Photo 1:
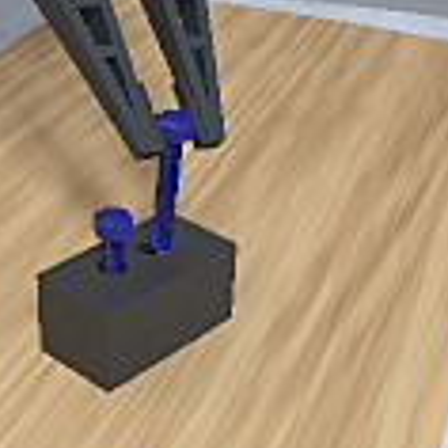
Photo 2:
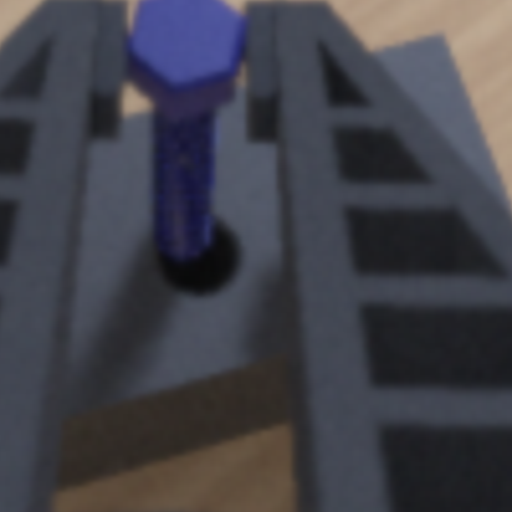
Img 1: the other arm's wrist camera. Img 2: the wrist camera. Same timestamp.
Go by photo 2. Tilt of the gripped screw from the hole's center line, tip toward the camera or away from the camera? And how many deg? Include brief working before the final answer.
If it were straight, the gripped screw would be seen about 21° from end-on
It's seen about 24° from end-on
Its back end leans 24 - 21 = 3° away from the camera, so its tip points toward the camera
Answer: toward, 3°

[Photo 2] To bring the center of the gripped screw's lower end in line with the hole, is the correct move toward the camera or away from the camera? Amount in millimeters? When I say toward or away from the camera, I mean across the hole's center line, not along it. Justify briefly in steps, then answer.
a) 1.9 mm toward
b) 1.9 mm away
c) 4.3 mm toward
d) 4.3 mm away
Photo 2: tip at [181, 230], hole at [198, 255]
Photo 1: tip at [160, 247], hole at [150, 246]
Let g be the gap along the axis, d the offset away from photo 2's camera, and s the offset to the right in photo 2
s ≈ -2.1 mm
In photo 2 it looks 1.9 mm out along the axis: 0.35 g + 0.94 d + 0.01 s = 1.9
In photo 1 it looks -0.3 mm out along the axis: 0.86 g - 0.48 d - 0.18 s = -0.3
Solving: g = 0.3 mm, d = 1.9 mm
Answer: a
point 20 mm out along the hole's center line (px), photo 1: [151, 180]
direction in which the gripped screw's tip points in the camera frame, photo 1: [-0.03, 0.82, 0.57]
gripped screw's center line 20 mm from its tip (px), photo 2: [183, 135]
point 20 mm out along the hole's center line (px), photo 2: [214, 173]
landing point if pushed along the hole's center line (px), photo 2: [180, 231]
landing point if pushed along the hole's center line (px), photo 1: [160, 248]
